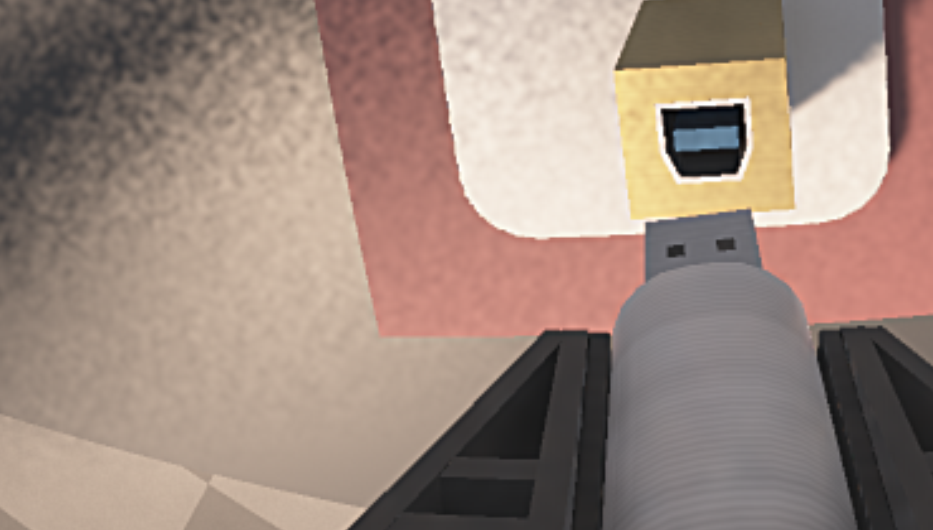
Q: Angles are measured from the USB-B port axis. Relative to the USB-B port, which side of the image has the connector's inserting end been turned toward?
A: Left

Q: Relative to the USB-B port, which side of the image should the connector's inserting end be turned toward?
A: Right

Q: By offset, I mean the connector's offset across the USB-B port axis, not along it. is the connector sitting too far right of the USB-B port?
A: yes

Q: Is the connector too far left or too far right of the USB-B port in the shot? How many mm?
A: Right, 1 mm

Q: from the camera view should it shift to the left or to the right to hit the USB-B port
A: to the left

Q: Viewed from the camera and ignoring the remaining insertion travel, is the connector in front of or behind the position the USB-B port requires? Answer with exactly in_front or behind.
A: in_front

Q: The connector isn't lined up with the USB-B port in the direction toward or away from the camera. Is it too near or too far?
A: Too near
